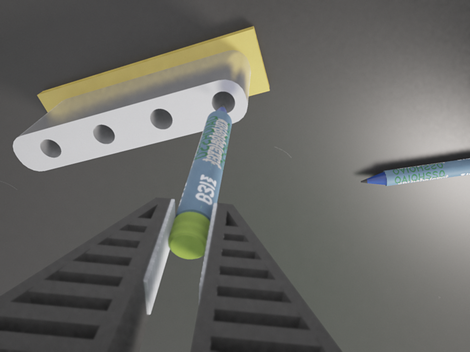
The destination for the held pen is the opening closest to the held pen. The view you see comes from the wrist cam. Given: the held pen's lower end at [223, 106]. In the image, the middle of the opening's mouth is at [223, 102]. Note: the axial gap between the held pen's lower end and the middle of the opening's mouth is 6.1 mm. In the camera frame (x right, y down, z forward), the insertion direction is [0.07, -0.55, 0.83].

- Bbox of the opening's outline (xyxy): [211, 91, 235, 113]
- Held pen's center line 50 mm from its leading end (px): [208, 164]
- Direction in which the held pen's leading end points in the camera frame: [0.08, -0.57, 0.82]
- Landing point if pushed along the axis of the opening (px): [224, 101]
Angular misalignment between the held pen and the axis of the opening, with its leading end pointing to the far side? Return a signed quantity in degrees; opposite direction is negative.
-1.5
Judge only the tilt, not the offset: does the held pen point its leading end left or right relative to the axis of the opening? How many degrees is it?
Right, 0.4 deg
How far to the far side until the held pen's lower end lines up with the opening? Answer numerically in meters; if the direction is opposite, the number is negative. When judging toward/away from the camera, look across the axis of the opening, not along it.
0.0007
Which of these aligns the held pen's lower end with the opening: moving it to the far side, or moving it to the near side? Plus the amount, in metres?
Far side, 0.0007 m
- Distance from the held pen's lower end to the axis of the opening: 0.0008 m
